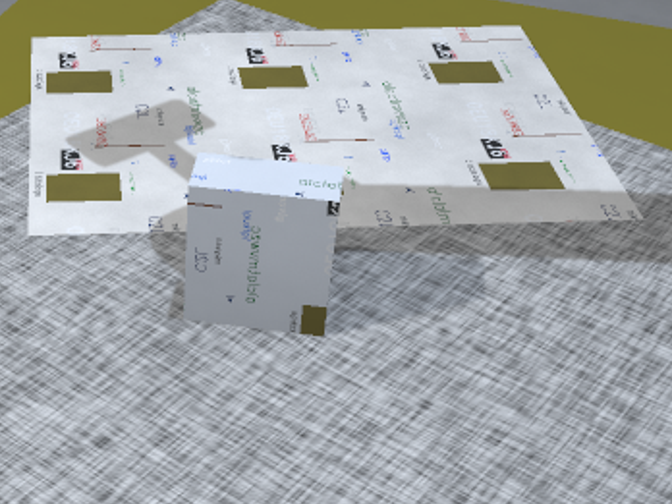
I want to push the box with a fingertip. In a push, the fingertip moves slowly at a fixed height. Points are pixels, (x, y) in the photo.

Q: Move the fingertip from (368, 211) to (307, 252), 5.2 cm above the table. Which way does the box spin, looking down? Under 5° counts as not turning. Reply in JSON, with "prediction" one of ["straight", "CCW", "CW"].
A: {"prediction": "CW"}
